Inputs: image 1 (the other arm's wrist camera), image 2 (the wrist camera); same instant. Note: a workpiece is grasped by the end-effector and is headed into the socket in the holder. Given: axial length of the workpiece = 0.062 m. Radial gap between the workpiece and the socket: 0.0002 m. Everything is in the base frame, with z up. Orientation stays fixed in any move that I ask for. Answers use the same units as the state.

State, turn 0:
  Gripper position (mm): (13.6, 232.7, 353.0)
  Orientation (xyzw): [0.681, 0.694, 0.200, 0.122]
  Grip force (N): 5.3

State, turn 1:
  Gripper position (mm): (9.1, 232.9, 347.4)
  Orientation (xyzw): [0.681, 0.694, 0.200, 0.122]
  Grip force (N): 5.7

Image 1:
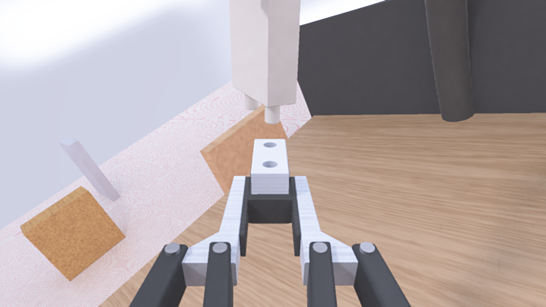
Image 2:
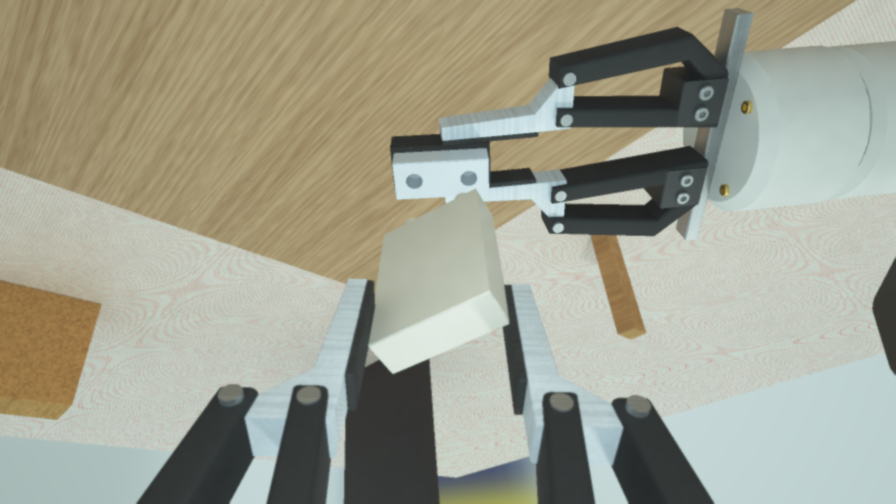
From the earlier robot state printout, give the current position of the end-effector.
(9.1, 232.9, 347.4)
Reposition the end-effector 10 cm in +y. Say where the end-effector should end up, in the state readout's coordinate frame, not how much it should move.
(9.1, 332.9, 347.4)
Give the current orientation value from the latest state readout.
[0.681, 0.694, 0.200, 0.122]
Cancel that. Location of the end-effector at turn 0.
(13.6, 232.7, 353.0)
